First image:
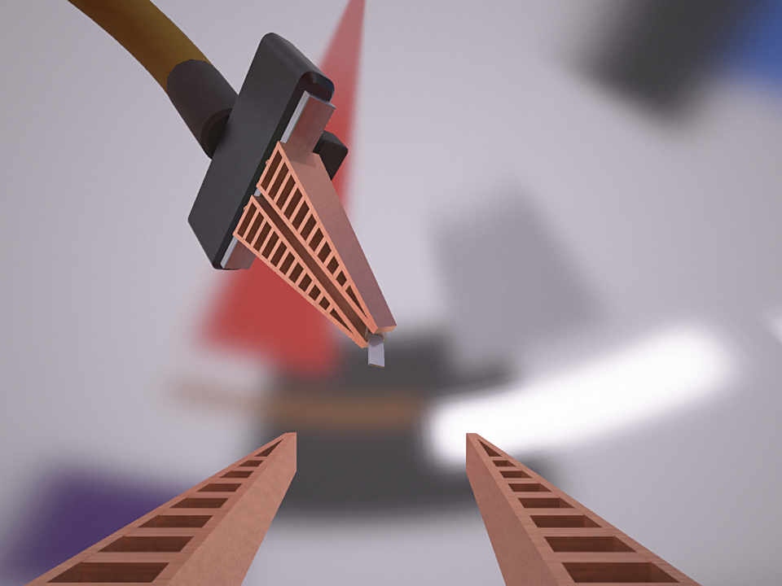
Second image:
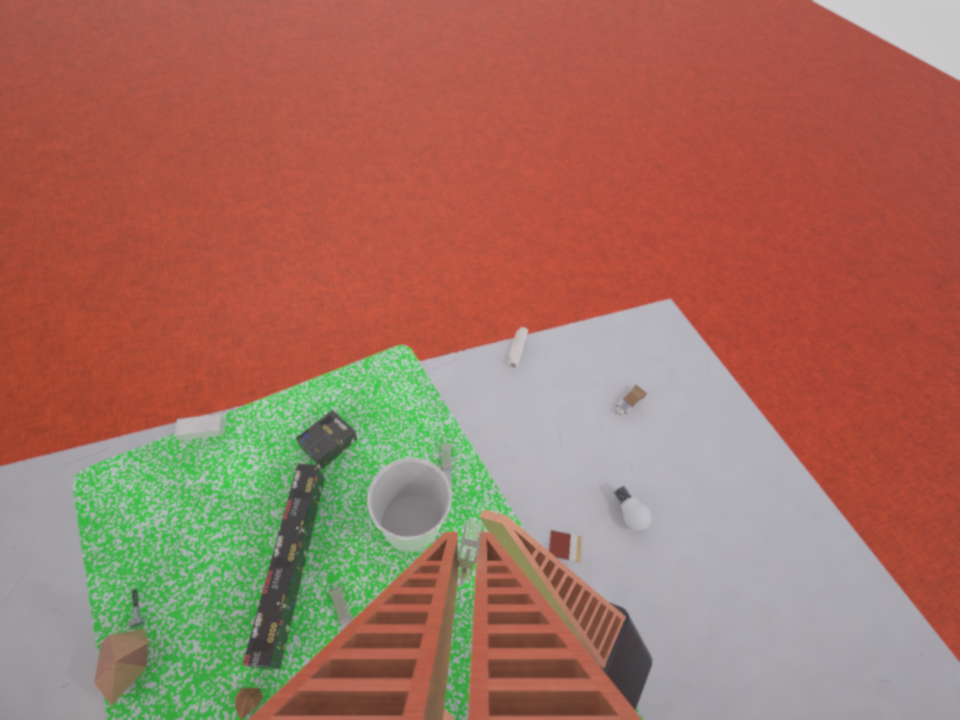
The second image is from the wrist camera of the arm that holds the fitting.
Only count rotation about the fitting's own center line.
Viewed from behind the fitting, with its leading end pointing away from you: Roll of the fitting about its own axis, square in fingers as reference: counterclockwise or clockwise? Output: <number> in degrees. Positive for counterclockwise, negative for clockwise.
-11

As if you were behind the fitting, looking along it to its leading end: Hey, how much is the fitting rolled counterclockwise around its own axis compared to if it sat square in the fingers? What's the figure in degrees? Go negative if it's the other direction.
-11

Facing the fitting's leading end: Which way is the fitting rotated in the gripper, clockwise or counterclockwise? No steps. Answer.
counterclockwise
